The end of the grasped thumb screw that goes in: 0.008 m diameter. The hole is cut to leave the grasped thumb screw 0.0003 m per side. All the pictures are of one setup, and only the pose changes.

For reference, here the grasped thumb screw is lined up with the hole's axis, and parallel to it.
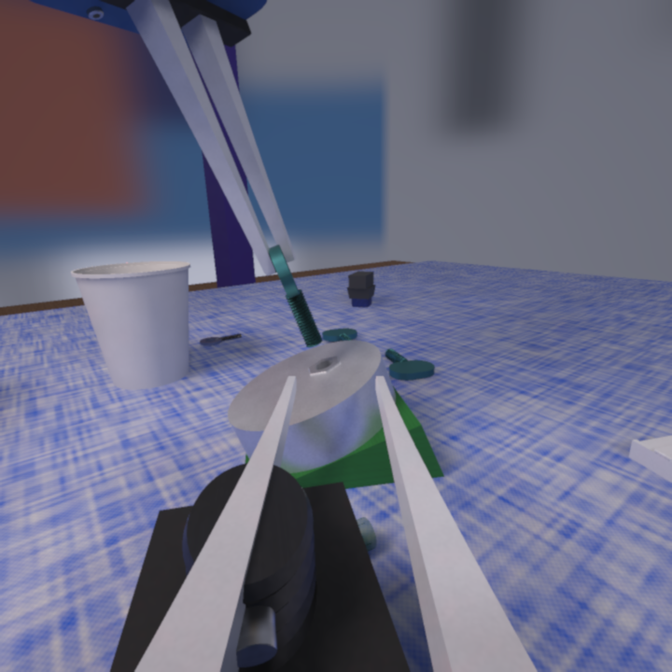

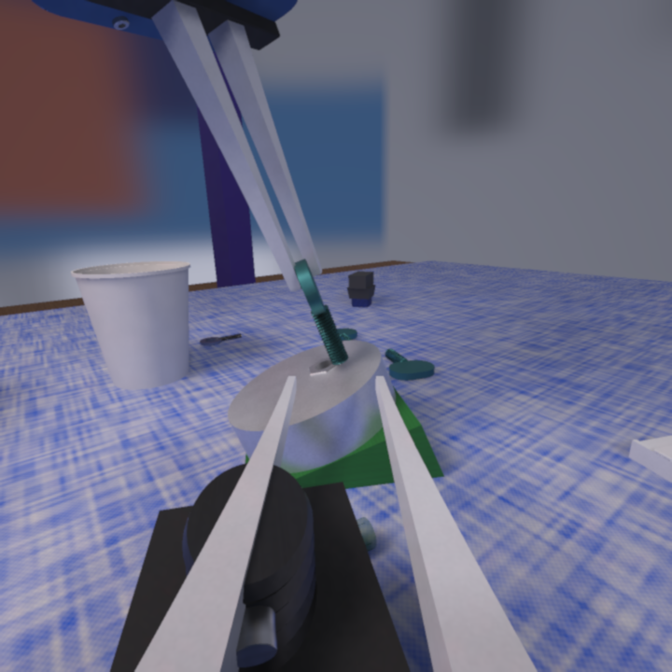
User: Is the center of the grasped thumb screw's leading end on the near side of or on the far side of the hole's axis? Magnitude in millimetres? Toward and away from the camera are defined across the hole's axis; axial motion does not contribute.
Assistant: near side, 9.4 mm
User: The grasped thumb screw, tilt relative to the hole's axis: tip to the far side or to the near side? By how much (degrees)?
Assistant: 0°
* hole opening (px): (323, 364)
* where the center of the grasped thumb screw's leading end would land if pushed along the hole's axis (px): (342, 365)

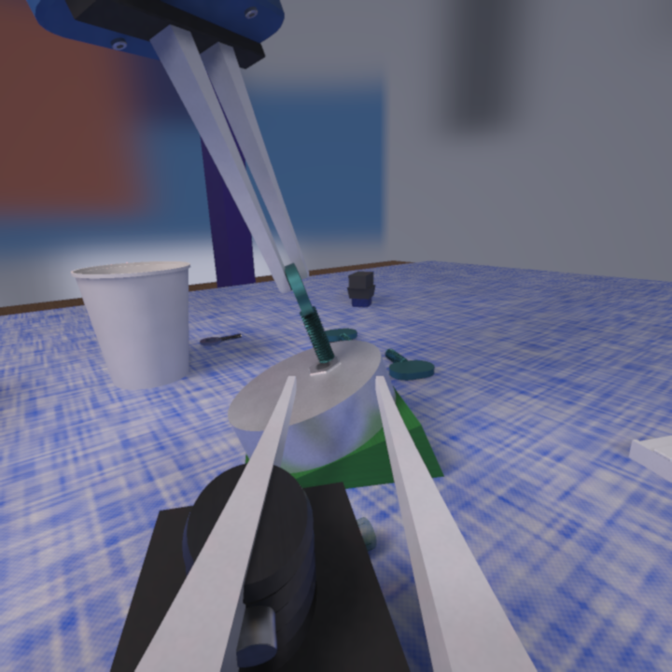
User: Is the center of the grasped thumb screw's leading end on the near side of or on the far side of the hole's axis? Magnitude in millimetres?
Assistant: far side, 0.7 mm
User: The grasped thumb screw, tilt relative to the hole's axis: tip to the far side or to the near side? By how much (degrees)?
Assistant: 0°
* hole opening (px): (323, 364)
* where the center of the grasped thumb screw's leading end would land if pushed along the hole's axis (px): (328, 362)

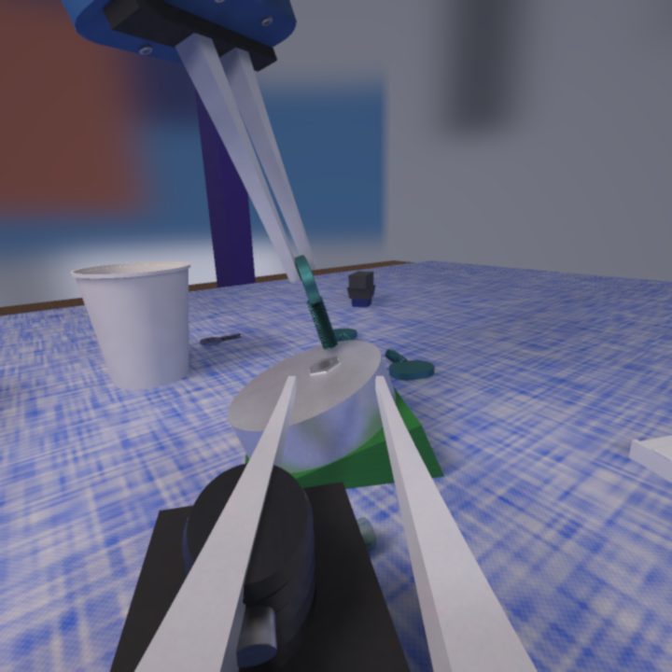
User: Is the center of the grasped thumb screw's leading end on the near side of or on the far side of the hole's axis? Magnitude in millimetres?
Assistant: far side, 13.8 mm
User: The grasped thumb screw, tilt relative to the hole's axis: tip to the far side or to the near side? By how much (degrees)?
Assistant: far side, 1°
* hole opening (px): (323, 364)
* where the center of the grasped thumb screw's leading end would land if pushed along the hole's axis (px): (332, 349)
